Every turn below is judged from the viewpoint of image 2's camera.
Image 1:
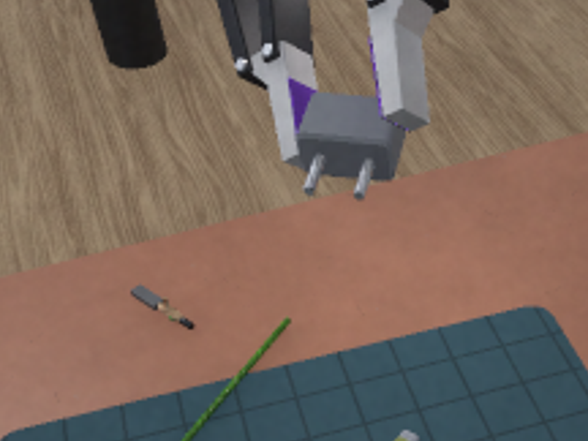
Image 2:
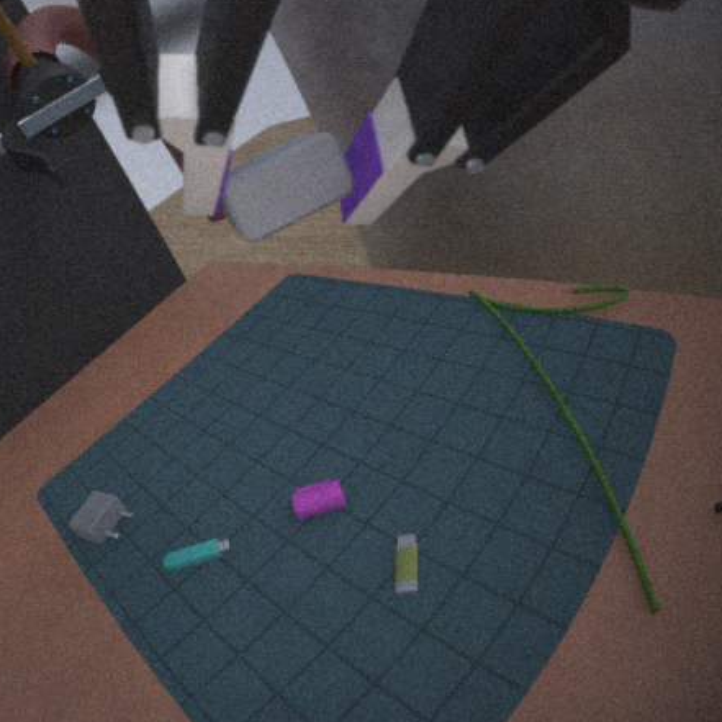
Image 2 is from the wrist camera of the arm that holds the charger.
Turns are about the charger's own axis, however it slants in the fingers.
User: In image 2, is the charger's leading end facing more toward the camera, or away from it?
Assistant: away

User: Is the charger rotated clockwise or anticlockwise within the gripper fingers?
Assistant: anticlockwise

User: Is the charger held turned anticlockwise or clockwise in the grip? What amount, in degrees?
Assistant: anticlockwise, 30°
